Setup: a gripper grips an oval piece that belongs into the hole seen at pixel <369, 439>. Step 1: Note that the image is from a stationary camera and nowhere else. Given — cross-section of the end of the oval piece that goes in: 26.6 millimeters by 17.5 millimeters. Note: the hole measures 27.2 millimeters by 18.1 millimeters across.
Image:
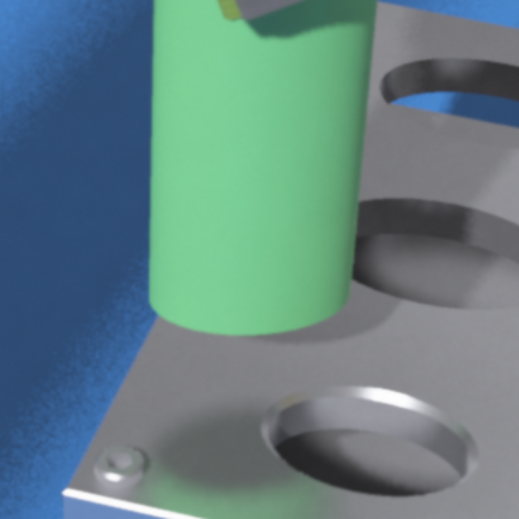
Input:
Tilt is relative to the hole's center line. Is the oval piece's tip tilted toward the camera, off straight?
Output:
Yes.
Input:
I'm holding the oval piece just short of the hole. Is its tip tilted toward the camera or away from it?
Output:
Toward the camera.
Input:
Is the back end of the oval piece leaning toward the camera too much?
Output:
No
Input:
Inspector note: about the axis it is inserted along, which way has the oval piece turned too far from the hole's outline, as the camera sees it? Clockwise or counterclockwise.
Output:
counterclockwise
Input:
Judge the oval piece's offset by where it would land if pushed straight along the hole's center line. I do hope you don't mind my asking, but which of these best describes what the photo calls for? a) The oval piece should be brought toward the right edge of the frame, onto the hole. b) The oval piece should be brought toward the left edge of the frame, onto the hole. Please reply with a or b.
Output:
a
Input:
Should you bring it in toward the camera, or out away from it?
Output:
In toward the camera
